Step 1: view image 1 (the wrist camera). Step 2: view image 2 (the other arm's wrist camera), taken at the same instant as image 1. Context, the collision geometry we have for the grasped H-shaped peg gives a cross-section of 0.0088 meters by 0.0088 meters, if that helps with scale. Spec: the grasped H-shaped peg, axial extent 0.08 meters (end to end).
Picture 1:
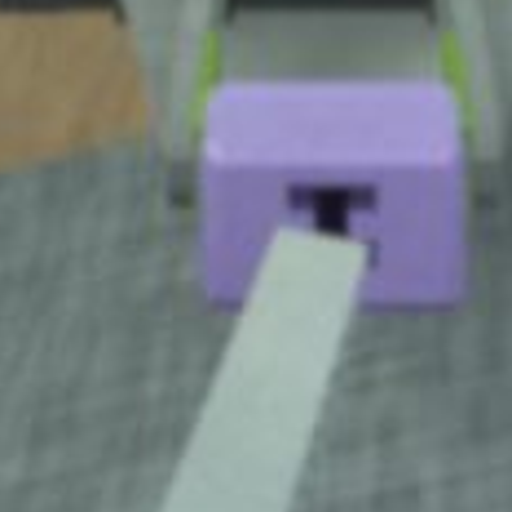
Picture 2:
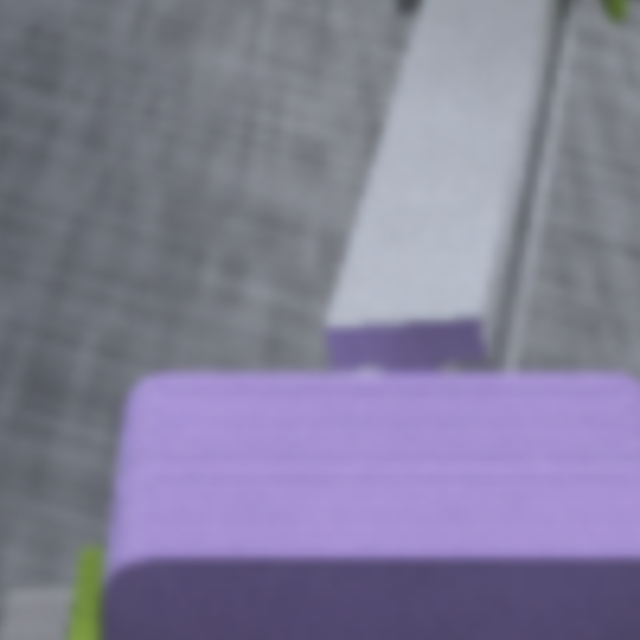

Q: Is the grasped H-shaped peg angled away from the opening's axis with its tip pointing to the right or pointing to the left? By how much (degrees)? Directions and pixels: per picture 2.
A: 7.8 degrees left

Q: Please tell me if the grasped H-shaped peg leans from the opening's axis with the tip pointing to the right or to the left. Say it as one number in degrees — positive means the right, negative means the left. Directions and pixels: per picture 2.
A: -7.8

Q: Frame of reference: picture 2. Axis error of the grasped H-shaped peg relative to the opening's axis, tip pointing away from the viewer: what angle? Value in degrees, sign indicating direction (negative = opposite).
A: 0.1

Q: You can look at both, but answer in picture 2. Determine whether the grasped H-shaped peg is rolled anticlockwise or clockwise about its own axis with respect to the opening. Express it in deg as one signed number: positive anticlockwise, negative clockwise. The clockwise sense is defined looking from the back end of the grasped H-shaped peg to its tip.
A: -8.3

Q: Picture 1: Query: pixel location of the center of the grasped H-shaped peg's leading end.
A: (317, 277)

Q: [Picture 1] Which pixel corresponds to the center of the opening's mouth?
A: (332, 226)

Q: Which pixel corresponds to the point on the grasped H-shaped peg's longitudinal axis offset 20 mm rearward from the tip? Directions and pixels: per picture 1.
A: (285, 367)

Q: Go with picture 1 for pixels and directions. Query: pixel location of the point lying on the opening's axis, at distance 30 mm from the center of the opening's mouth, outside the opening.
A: (333, 356)

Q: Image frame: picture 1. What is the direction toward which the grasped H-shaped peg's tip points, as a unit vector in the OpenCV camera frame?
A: [0.21, -0.29, 0.93]

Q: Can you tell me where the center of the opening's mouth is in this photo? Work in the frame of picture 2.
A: (390, 506)

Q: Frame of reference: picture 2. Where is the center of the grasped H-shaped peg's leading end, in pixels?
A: (413, 393)

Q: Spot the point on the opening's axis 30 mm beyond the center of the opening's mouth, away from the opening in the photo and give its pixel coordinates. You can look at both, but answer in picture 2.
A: (382, 255)

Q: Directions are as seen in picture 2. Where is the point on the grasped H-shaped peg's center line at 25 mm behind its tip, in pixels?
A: (458, 203)

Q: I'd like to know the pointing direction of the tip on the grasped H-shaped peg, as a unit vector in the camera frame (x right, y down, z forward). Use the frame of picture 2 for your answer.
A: [-0.13, 0.31, -0.94]

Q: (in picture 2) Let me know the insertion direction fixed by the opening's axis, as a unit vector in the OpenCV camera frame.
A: [0.00, 0.31, -0.95]

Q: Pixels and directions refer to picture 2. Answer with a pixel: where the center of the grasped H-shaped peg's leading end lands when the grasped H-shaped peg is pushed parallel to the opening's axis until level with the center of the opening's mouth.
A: (418, 508)

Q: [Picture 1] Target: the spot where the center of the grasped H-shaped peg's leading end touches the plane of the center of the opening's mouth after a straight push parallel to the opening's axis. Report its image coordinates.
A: (317, 227)
